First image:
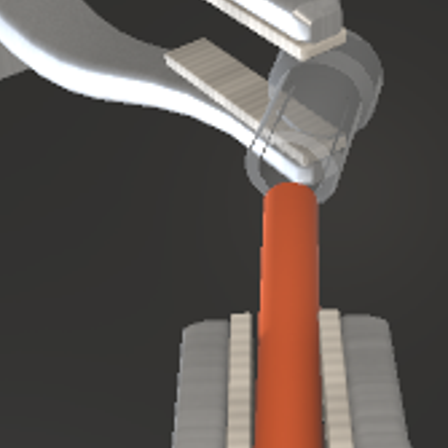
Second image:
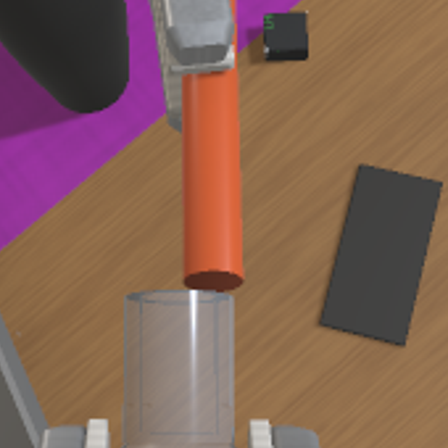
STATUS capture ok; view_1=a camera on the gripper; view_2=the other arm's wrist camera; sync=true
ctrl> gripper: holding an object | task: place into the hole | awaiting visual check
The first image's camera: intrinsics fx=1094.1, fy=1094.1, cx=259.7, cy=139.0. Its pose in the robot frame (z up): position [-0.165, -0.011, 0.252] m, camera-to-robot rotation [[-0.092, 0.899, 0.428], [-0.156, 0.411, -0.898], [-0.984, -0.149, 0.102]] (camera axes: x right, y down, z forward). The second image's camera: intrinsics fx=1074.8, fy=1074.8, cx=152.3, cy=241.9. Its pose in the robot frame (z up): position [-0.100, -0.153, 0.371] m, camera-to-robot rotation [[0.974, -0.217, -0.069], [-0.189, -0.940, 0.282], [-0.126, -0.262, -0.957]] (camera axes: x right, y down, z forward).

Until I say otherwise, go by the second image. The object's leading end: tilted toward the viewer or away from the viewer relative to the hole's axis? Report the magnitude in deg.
Toward, 13 degrees

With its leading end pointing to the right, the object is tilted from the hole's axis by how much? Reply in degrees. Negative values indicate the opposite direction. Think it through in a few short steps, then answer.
Leading end at (213, 281)
20 mm back along its center line: (210, 117)
If it were straight, that would be at (211, 100)
The difference has a component of 0.7 px to the left
At about 9.01 px/mm, that's 0.7 / 9.01 = 0.1 mm
Its back end leans asin(0.1 / 20) = 0° that way
So: 0

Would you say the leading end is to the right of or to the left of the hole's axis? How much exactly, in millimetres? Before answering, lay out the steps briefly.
Leading end at (213, 281), hole at (178, 297)
Gap along the axis ≈ 1.7 mm
Pushed straight in, it lands at (213, 297)
Its miss has a component of 34.9 px to the right
Scale that way ≈ 9.5 px/mm
Offset = 34.9 / 9.5 = 3.7 mm
So: Right, 3.7 mm
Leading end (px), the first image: (290, 203)
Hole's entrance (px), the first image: (291, 170)
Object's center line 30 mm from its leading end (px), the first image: (289, 397)
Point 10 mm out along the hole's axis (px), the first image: (270, 223)
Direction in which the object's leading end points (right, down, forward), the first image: [0.03, -0.58, 0.81]
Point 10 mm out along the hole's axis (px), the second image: (178, 204)
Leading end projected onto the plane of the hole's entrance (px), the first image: (293, 194)
